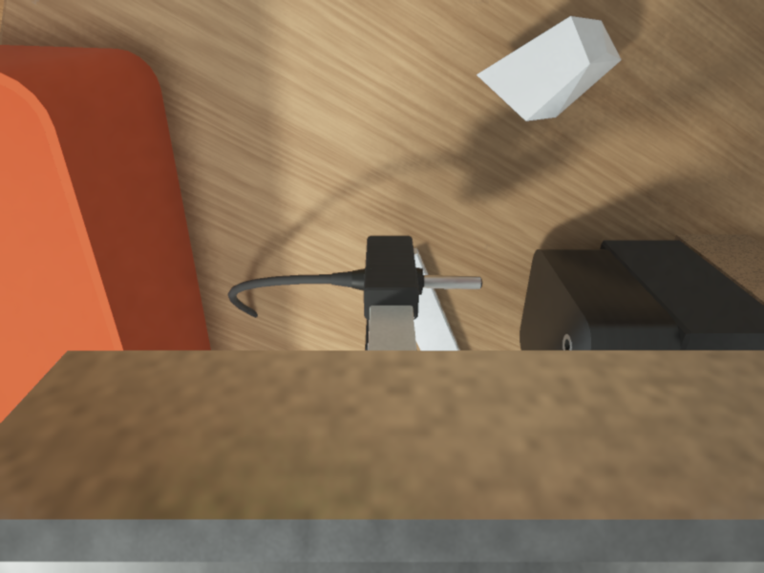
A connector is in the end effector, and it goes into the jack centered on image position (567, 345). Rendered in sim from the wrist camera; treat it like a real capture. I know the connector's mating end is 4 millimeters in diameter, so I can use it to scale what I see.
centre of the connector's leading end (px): [481, 283]
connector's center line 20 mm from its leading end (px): [415, 281]
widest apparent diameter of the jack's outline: 14 px
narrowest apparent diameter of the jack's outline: 5 px
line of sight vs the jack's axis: 69°
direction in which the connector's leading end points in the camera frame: [1.00, 0.03, 0.03]
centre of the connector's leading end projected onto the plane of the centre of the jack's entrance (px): [580, 283]
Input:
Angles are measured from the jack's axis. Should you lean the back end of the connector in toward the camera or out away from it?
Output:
away
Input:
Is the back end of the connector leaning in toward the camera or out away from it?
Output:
toward
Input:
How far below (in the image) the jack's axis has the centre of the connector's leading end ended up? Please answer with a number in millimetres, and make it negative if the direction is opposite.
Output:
-20
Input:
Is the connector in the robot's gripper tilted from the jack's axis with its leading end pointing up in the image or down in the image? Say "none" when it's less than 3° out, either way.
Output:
none
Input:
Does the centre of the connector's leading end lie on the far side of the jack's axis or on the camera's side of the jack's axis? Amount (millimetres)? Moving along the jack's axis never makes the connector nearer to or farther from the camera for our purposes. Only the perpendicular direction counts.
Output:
11 mm to the camera's side
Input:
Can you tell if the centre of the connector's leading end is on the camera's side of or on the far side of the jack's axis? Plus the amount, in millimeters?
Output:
11 mm to the camera's side
